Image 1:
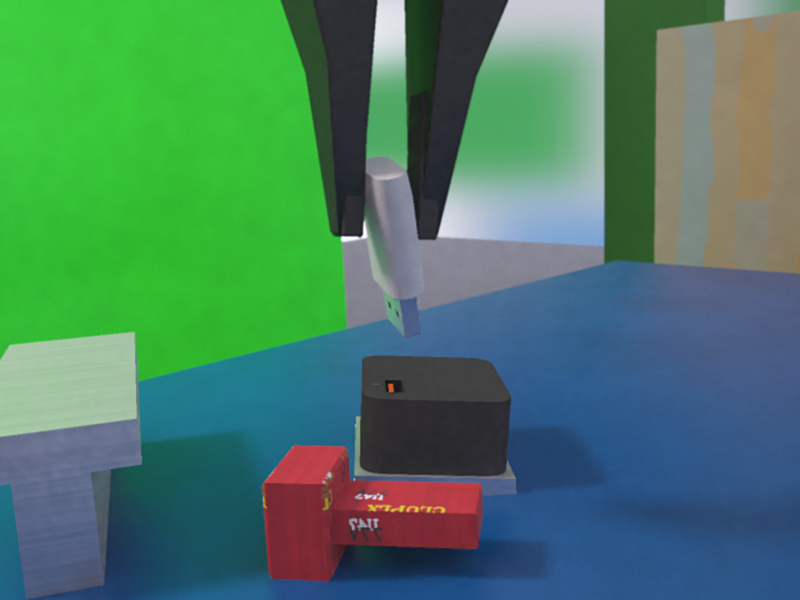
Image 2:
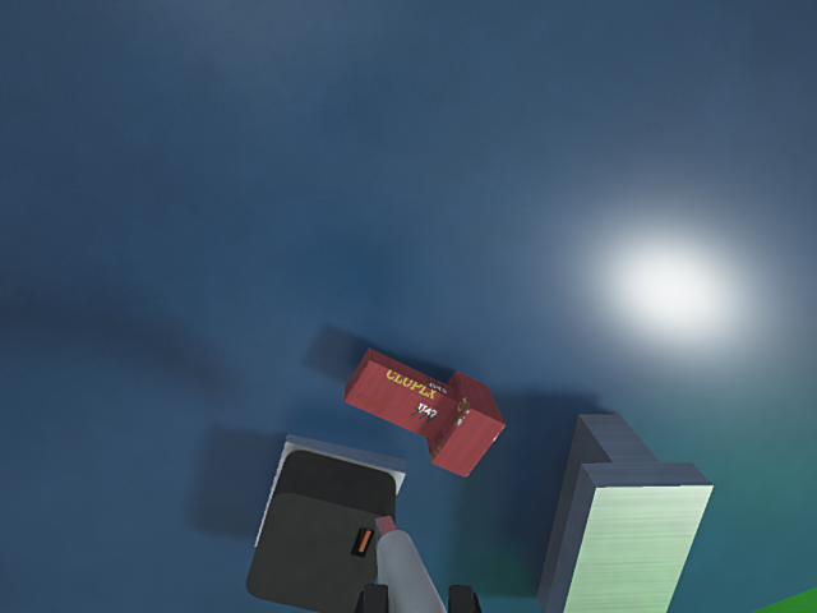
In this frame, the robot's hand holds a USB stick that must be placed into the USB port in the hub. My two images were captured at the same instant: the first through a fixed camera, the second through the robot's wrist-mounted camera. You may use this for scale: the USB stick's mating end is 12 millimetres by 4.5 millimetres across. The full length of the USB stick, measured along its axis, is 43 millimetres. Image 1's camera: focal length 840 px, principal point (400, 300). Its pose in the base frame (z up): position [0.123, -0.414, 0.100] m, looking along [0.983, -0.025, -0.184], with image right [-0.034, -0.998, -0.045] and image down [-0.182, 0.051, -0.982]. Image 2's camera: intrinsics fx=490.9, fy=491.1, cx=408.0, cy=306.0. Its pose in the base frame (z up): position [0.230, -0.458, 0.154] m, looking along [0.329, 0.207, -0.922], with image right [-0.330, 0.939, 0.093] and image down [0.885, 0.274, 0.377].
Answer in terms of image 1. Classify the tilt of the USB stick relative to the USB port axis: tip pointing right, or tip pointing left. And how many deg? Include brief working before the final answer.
Tip at (404, 326)
30 mm back along its center line: (388, 218)
If it were straight, that would be at (409, 208)
The difference has a component of 20.0 px left
At about 4.1 px/mm, that's 20.0 / 4.1 = 4.9 mm
Its rear end leans asin(4.9 / 30) = 9° that way, so its tip points right
Answer: 9 degrees right

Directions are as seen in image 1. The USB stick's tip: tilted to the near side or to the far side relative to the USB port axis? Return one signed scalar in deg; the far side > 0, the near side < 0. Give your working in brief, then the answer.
If it were straight, the USB stick would be seen about 78° from end-on
It's seen about 60° from end-on
Its rear end leans 78 - 60 = 18° to the near side, so its tip points to the far side
Answer: 18

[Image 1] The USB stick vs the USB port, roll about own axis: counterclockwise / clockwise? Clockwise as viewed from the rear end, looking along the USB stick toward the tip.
counterclockwise

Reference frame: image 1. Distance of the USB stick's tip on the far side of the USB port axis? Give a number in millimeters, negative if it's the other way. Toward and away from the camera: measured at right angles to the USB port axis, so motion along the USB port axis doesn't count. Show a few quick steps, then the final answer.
Image 1: tip at (404, 326), USB port at (394, 386)
Image 2: tip at (383, 537), USB port at (362, 542)
Let g be the gap along the axis, d the offset away from image 1's camera, and s the offset to the right in image 1
s ≈ 2.1 mm
In image 1 it looks 15.3 mm out along the axis: 0.96 g + 0.28 d = 15.3
In image 2 it looks -1.7 mm out along the axis: 0.72 g + 0.66 d - 0.19 s = -1.7
Solving: g = 24.2 mm, d = -28.4 mm
Answer: -28.4
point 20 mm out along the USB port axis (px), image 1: (396, 319)
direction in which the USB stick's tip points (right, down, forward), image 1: [0.13, 0.87, 0.47]
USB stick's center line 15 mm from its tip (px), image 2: (397, 571)
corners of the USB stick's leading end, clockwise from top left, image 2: (374, 518), (390, 515), (392, 555), (376, 559)
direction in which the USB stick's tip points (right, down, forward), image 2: [-0.28, -0.11, 0.95]
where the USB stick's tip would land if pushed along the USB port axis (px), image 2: (386, 476)
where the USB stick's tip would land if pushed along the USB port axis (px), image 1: (400, 417)
